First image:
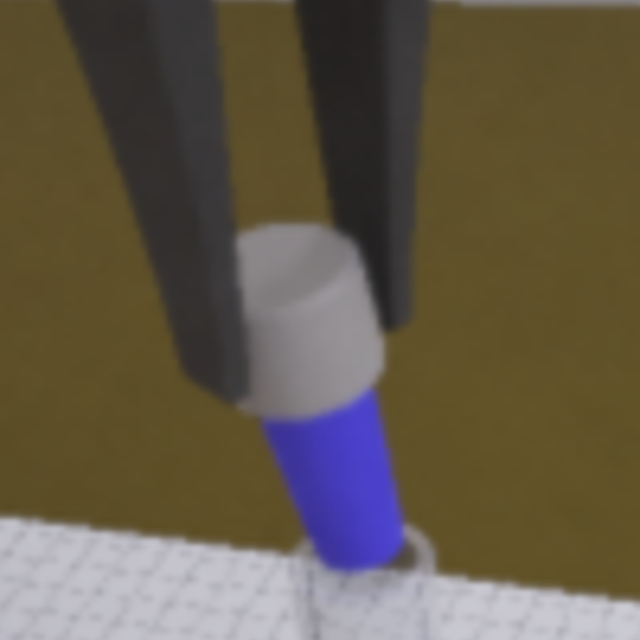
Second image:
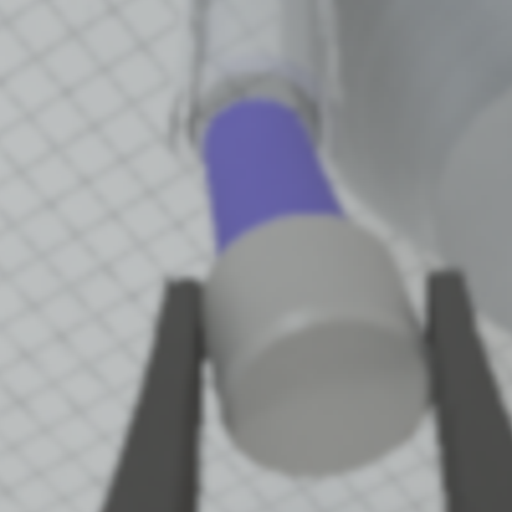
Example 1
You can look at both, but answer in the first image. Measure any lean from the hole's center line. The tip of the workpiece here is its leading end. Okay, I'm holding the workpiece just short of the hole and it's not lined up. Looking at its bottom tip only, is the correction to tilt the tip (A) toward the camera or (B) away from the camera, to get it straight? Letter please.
A
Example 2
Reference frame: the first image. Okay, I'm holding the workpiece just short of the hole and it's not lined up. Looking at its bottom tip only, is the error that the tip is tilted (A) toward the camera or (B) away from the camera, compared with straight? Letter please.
B
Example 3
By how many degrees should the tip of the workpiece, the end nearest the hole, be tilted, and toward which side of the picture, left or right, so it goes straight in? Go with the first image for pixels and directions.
7.7° to the left
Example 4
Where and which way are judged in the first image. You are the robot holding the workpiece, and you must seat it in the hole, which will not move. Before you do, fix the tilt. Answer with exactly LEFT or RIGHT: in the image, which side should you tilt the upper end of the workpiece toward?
RIGHT
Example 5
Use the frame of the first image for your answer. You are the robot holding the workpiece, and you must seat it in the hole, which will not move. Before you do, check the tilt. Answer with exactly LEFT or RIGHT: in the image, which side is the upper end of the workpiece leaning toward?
LEFT
